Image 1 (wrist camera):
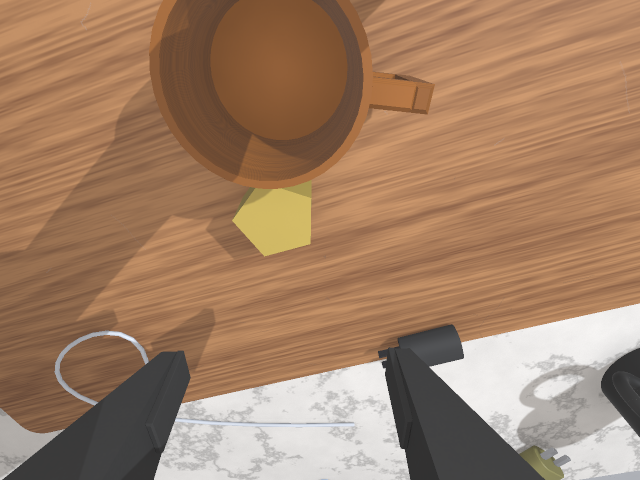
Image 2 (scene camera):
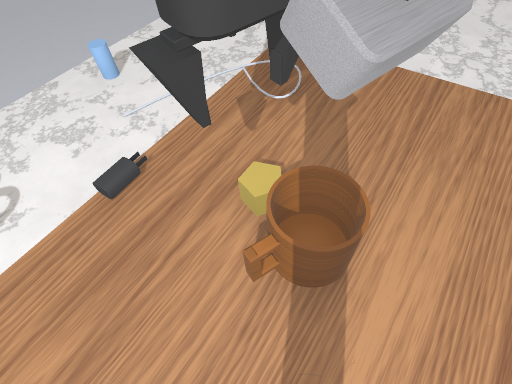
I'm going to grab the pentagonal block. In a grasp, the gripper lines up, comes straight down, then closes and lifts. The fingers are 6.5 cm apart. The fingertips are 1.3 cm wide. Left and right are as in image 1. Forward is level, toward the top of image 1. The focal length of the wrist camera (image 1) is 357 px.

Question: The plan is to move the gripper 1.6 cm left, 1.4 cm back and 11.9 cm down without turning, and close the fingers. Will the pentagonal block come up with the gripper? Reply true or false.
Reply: true

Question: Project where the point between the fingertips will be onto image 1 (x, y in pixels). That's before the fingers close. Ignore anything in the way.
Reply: (274, 231)

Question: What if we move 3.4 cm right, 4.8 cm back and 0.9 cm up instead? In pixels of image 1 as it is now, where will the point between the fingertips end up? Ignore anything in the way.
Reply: (383, 471)

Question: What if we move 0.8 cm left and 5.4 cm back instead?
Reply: (274, 457)
